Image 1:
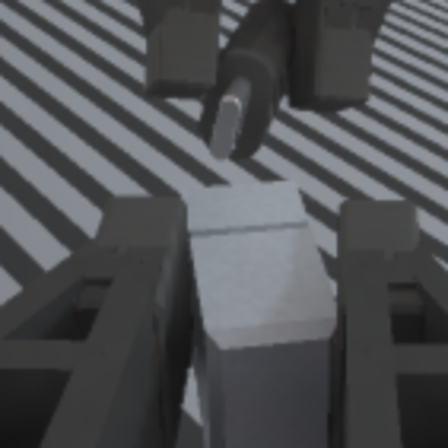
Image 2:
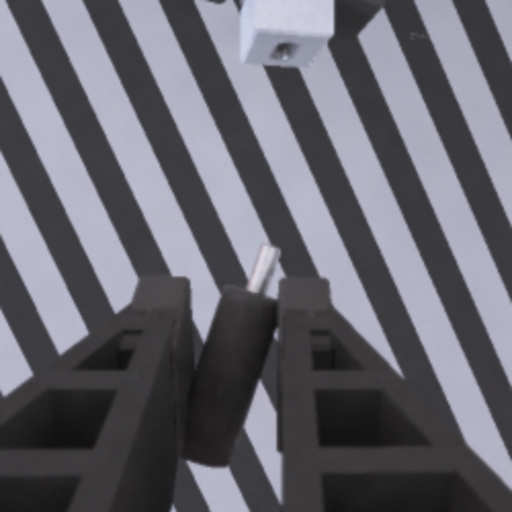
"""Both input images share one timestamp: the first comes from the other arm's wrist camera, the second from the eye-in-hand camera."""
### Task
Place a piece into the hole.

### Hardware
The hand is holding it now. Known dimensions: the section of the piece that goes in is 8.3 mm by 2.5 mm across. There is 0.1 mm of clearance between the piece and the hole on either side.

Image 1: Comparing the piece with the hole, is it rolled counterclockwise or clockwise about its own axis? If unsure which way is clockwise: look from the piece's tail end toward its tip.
counterclockwise

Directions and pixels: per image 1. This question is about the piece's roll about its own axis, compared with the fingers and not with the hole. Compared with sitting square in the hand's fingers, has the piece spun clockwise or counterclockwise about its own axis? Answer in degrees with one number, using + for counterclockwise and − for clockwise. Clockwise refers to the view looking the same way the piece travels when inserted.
4

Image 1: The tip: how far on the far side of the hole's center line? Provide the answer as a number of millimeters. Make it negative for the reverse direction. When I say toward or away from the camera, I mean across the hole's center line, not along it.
0.4

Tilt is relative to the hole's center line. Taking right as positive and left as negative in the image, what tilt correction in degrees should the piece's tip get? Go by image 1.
17°

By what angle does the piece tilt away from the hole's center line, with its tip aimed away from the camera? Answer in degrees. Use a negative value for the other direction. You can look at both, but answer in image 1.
-7

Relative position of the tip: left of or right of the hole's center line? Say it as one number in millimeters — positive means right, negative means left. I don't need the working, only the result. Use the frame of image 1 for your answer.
1.6

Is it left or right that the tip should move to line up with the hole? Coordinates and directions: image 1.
left

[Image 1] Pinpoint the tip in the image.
[224, 129]

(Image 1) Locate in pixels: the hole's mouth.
[239, 256]

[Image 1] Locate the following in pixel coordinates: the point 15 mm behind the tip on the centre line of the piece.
[248, 84]

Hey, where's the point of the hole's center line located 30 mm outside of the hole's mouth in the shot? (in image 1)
[208, 121]

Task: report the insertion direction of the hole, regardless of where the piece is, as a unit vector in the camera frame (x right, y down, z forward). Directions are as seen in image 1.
[0.22, 0.47, -0.85]

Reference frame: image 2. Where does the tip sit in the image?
[271, 246]

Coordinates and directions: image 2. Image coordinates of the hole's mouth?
[284, 51]

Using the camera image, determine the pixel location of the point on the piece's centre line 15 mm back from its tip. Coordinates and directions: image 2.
[237, 348]

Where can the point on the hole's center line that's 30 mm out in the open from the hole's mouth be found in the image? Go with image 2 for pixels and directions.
[283, 262]

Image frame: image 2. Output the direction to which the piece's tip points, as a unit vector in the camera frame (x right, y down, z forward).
[0.31, -0.95, 0.05]

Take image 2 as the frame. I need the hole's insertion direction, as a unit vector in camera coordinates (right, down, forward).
[0.00, -1.00, 0.04]

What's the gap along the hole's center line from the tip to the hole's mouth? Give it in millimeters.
27.8 mm

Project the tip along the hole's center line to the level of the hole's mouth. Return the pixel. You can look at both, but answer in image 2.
[272, 50]

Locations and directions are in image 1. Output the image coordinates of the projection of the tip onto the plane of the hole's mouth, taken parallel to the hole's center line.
[256, 256]

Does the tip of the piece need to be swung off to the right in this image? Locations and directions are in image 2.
No.
